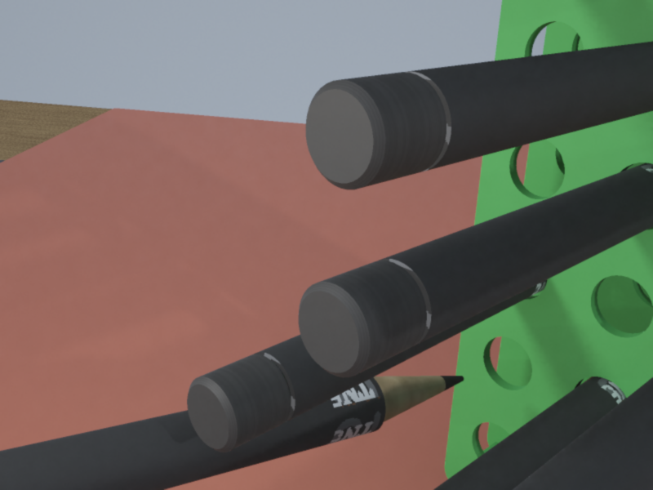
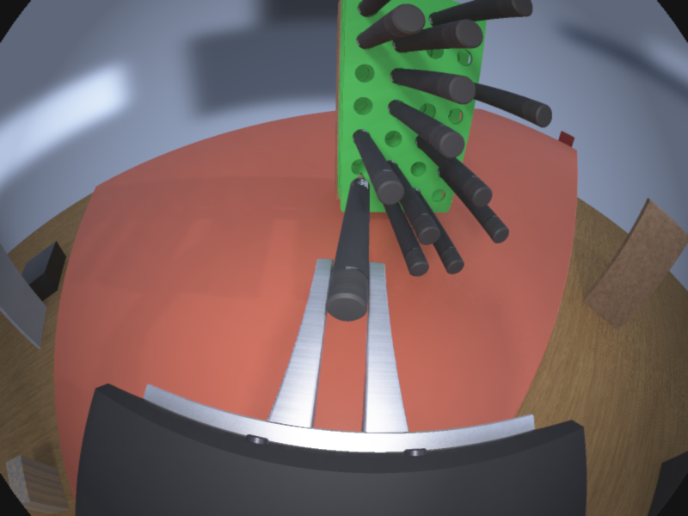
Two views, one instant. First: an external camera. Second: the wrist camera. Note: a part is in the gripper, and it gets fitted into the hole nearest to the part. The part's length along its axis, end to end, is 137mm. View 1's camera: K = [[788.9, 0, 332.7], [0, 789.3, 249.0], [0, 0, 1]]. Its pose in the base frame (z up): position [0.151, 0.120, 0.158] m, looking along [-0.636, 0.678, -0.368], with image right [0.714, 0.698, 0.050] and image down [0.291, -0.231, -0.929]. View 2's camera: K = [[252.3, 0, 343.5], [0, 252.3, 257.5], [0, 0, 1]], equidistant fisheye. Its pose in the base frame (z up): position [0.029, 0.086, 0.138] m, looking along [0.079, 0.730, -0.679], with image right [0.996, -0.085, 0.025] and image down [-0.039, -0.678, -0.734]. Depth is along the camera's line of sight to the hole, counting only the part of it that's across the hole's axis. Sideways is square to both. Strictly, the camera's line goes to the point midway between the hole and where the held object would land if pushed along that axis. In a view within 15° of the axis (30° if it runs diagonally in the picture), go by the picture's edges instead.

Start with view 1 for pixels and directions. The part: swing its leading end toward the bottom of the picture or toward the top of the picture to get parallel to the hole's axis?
Up

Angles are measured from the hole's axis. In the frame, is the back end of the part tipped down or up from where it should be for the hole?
up

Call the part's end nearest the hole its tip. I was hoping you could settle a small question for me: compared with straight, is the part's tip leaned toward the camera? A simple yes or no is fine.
Yes

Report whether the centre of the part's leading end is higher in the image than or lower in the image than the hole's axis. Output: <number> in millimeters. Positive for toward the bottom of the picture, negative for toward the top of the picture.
-2

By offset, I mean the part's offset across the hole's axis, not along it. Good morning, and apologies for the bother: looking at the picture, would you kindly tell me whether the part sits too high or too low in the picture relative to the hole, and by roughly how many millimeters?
Too high, by 2 mm

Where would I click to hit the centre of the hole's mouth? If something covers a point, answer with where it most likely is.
(507, 363)

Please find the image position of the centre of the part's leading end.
(462, 378)

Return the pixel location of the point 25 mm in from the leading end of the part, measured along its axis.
(383, 397)

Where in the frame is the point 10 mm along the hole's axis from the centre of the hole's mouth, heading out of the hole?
(485, 376)

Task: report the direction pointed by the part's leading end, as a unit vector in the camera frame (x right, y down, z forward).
[0.81, -0.08, 0.59]

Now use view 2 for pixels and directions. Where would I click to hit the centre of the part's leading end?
(361, 173)

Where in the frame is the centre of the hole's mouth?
(359, 167)

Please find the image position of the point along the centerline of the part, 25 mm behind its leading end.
(360, 184)

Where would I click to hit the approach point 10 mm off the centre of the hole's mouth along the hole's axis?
(361, 171)

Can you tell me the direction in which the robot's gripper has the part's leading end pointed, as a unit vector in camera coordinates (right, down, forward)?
[0.09, -0.60, 0.80]

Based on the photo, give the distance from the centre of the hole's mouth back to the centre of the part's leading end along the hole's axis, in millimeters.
19

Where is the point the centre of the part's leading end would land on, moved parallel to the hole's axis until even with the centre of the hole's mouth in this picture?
(358, 164)

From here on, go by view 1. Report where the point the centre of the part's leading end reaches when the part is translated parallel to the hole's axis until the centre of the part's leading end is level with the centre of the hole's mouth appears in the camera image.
(503, 354)

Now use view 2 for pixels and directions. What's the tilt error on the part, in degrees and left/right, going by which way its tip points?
7° right

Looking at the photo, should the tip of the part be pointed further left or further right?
It should be pointed further left.
